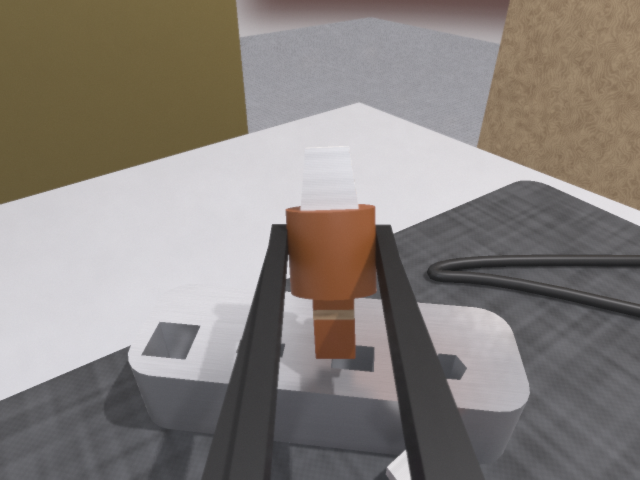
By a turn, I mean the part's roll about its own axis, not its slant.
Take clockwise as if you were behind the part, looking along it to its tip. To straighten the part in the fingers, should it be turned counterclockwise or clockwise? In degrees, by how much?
5° counterclockwise
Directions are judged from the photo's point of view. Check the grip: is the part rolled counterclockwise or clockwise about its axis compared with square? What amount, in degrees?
5° clockwise
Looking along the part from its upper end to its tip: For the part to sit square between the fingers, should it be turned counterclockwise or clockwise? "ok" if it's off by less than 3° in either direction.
Counterclockwise
